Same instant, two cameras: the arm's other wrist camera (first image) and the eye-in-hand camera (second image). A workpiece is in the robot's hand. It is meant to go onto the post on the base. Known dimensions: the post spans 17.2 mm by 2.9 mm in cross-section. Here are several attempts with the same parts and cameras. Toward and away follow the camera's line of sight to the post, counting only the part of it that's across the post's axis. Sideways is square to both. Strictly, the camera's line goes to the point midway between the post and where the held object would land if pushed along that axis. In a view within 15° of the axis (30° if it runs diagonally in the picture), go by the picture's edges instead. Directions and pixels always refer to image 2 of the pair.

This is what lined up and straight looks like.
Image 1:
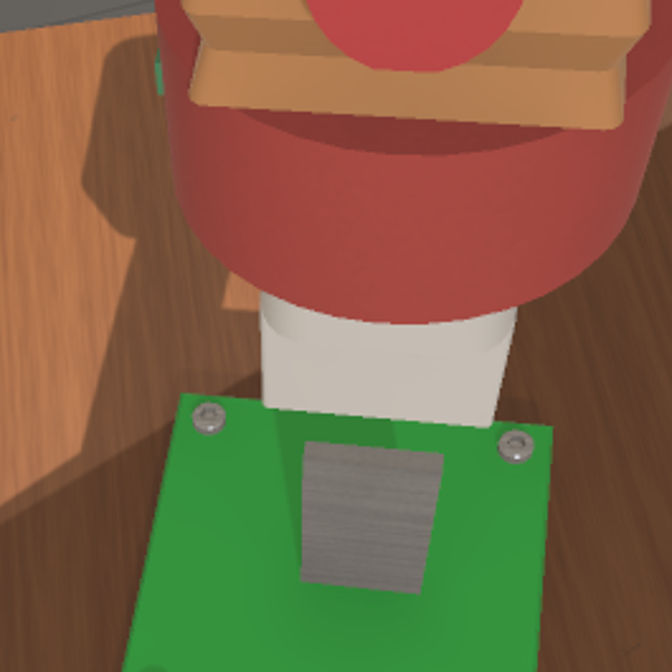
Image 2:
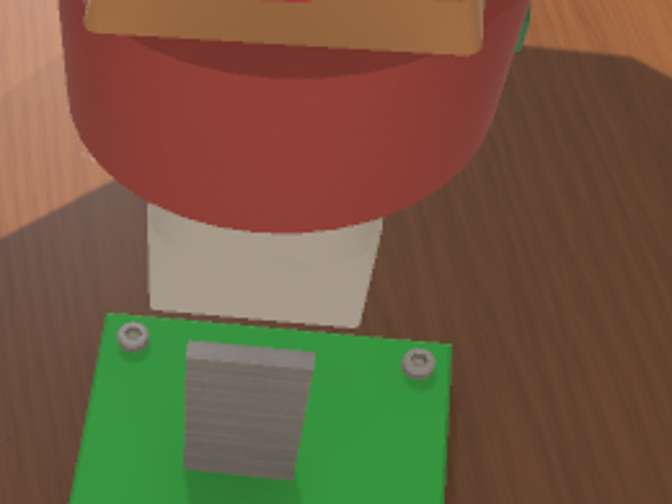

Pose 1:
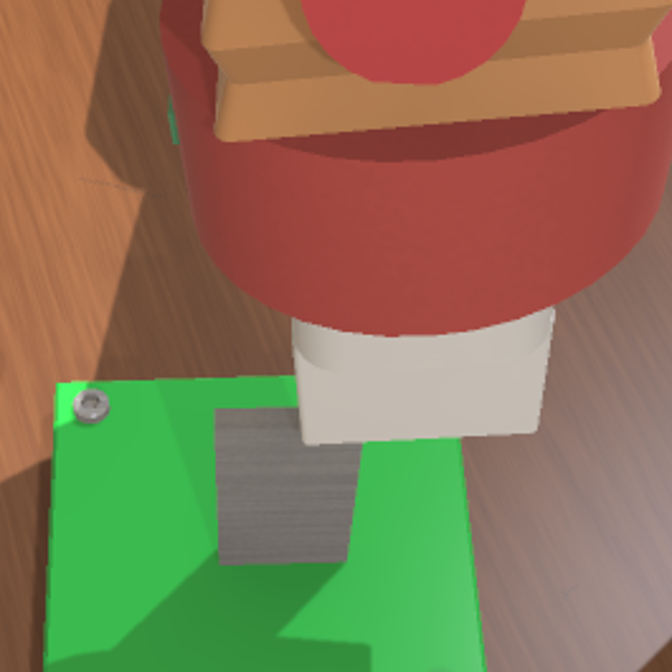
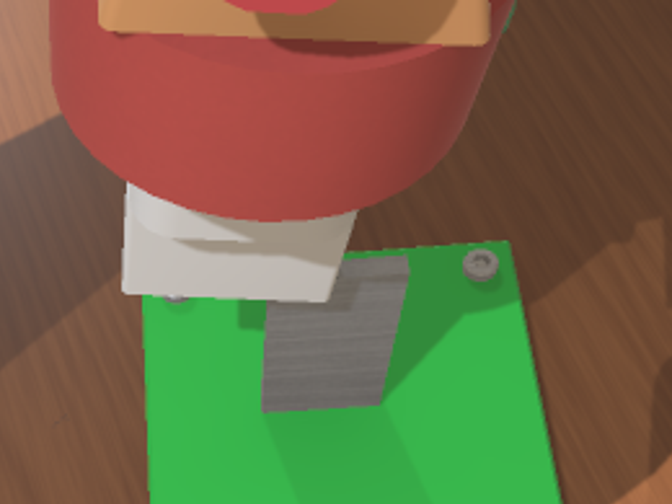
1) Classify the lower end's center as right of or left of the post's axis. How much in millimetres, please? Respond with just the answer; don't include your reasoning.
Left, 14.1 mm
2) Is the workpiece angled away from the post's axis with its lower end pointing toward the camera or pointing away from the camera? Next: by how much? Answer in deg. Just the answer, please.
Away, 1.6°
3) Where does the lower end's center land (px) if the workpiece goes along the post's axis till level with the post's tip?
[225, 275]

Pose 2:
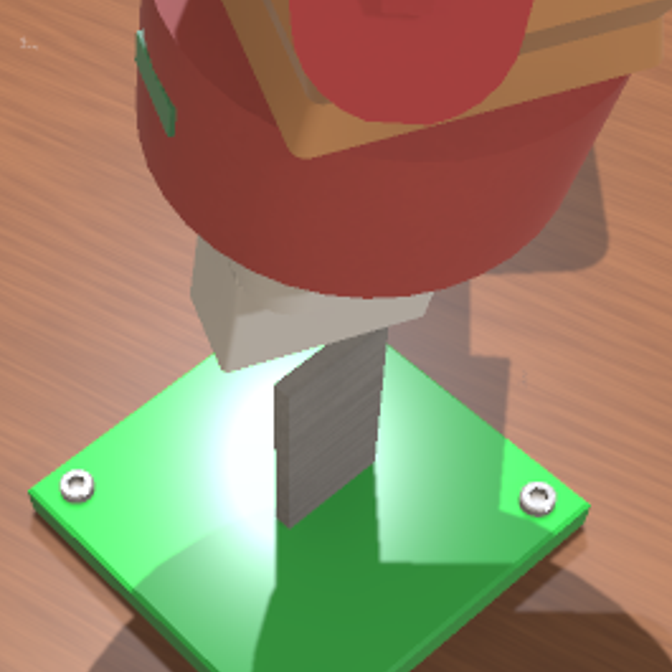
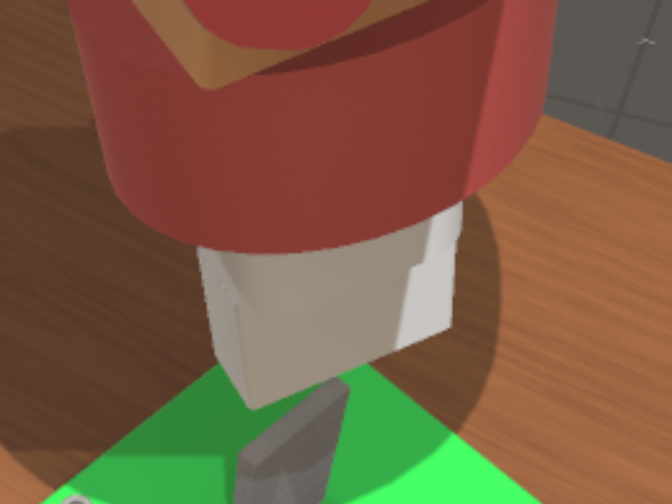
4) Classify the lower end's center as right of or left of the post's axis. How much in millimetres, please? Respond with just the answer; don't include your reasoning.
Right, 2.5 mm
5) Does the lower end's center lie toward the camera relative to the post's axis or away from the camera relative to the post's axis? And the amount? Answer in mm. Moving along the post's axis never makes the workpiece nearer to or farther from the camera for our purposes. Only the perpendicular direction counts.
Away, 3.7 mm
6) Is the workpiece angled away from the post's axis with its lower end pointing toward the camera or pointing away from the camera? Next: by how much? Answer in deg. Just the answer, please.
Toward, 7.0°
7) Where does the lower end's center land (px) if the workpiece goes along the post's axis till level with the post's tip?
[319, 398]

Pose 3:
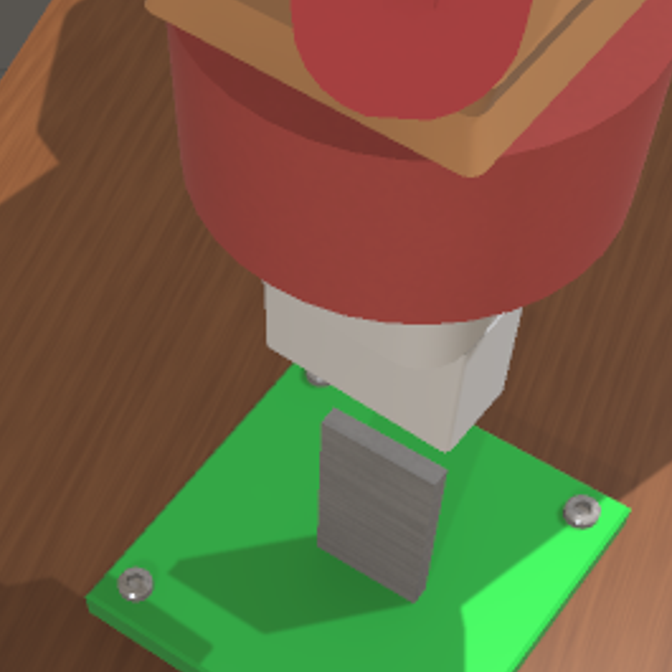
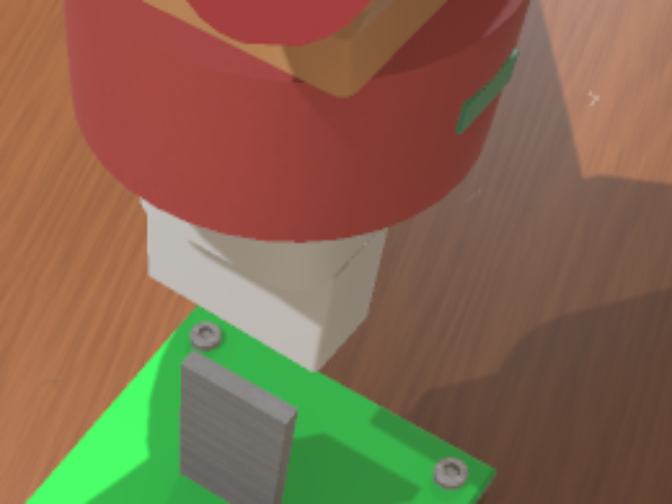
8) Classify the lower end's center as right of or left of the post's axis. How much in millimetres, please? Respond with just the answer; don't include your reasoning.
Right, 1.1 mm
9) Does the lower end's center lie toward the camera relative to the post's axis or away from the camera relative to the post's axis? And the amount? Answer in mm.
Away, 1.8 mm
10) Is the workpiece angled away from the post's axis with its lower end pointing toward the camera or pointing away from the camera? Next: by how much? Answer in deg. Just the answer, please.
Toward, 1.5°
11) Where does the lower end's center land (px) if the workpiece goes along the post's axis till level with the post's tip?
[247, 375]

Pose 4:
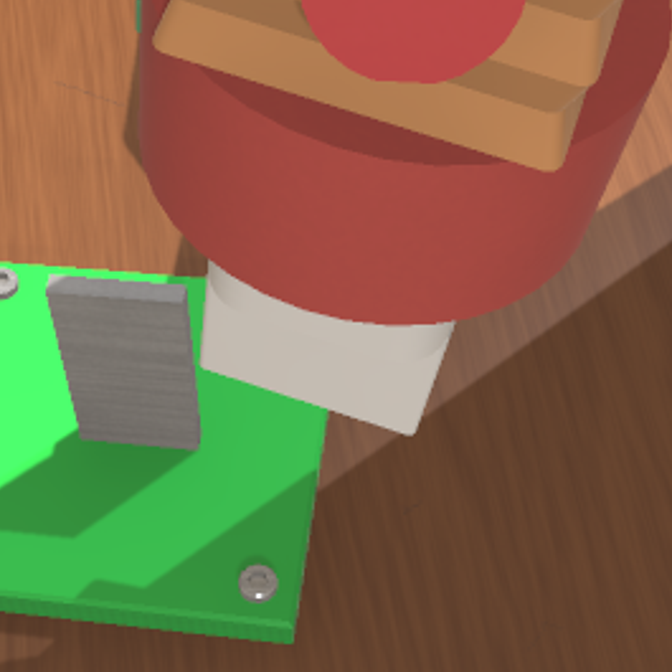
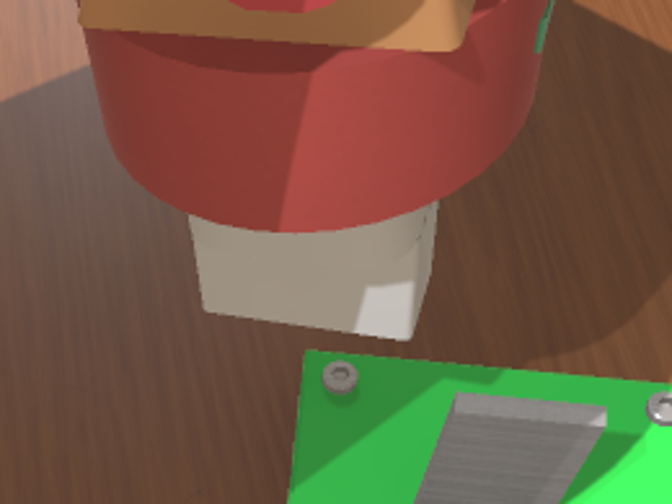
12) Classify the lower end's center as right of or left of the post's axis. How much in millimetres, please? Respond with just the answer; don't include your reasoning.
Left, 28.3 mm
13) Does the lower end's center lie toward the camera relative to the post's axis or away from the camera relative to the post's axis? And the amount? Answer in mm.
Away, 6.4 mm
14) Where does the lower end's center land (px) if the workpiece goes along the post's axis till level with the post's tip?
[312, 308]
